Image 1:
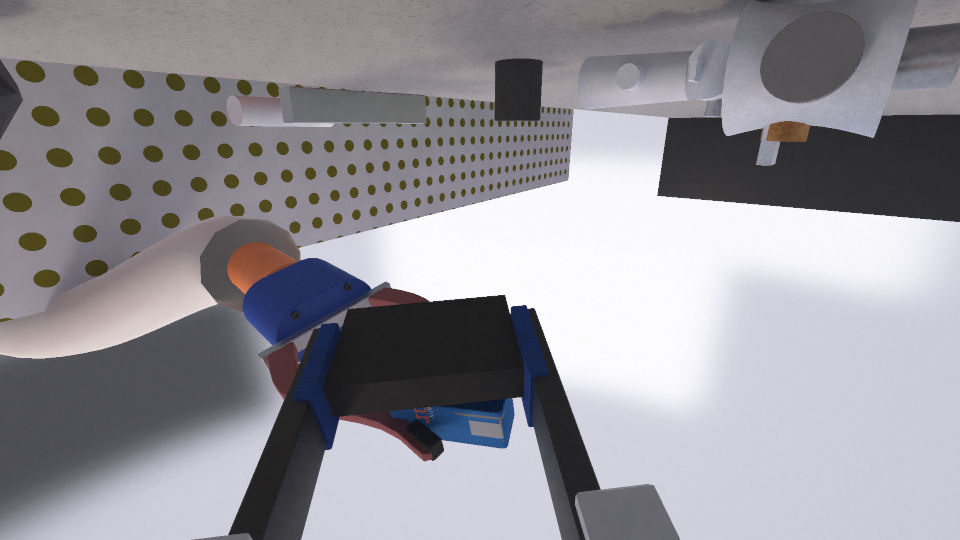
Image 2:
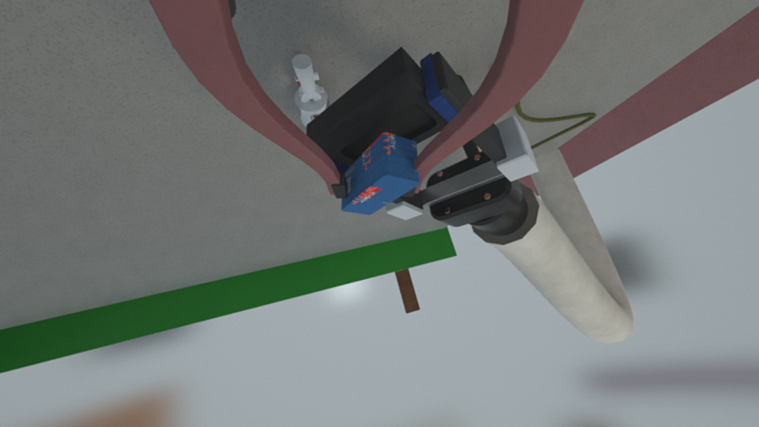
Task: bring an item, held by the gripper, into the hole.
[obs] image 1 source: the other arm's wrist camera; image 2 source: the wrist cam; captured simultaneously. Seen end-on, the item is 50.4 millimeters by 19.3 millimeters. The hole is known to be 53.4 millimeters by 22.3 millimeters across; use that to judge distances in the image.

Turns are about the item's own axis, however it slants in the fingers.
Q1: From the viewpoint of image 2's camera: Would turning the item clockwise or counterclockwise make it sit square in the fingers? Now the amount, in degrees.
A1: 29° counterclockwise
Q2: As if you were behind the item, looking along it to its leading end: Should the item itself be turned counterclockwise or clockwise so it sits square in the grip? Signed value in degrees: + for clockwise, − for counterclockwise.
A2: -29
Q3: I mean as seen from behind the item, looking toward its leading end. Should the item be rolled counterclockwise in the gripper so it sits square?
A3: Yes
